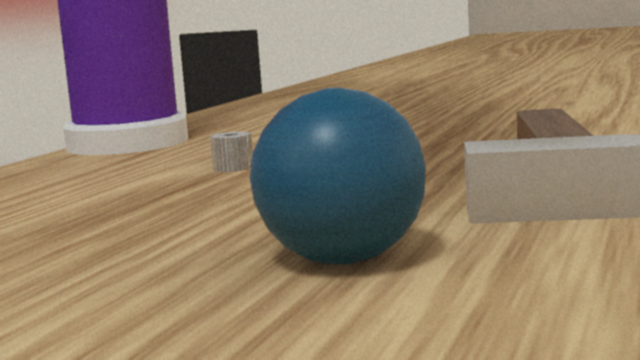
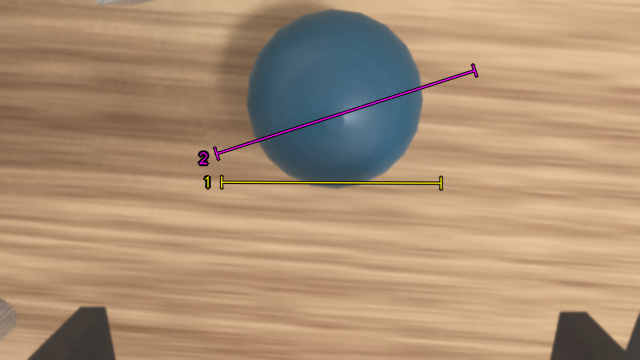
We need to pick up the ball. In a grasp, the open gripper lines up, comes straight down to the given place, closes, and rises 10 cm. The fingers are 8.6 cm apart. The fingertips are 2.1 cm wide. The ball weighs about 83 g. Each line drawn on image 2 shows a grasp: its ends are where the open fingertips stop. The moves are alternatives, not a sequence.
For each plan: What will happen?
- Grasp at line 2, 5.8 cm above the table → It slips out of the fingers as they lift.
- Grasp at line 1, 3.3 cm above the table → A finger catches its edge, and pushes it aside.
